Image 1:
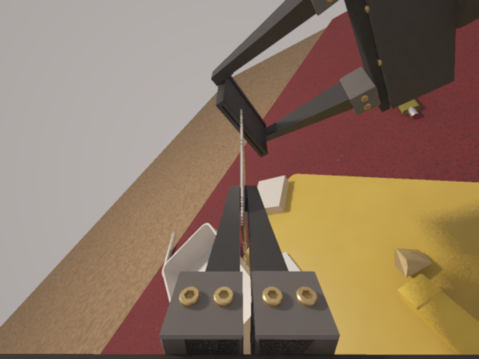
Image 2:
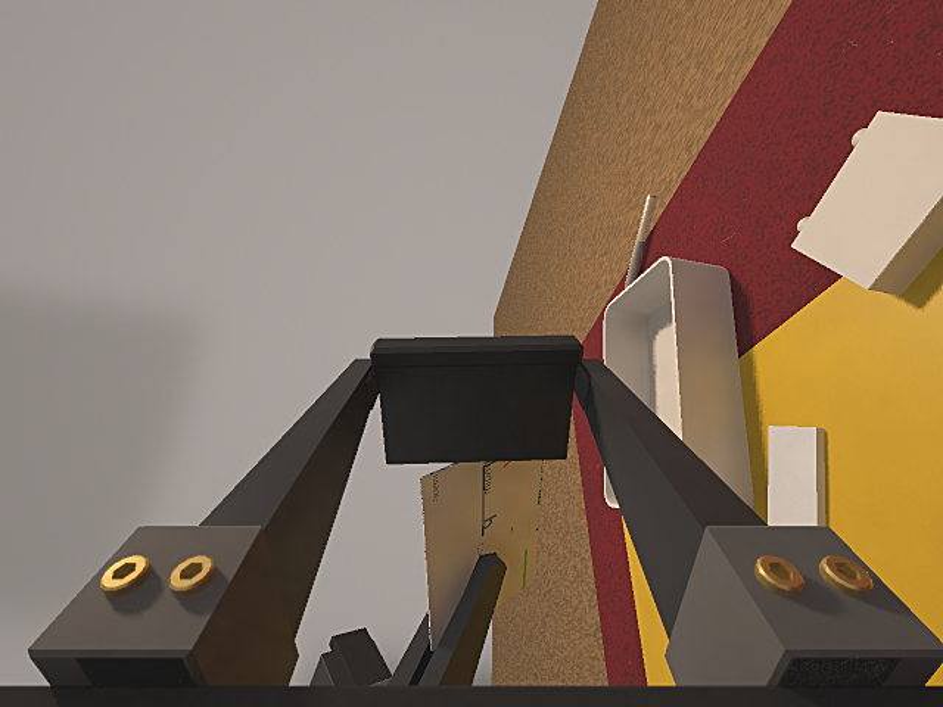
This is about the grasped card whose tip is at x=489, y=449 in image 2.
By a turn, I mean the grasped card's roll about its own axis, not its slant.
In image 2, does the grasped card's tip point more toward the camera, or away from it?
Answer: Toward

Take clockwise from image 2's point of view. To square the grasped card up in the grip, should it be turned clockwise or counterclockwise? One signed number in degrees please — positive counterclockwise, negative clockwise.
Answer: +3

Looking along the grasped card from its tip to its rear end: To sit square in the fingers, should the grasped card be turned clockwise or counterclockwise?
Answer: Counterclockwise

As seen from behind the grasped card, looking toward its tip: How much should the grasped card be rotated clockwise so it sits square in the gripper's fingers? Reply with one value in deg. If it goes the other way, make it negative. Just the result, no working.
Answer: +3
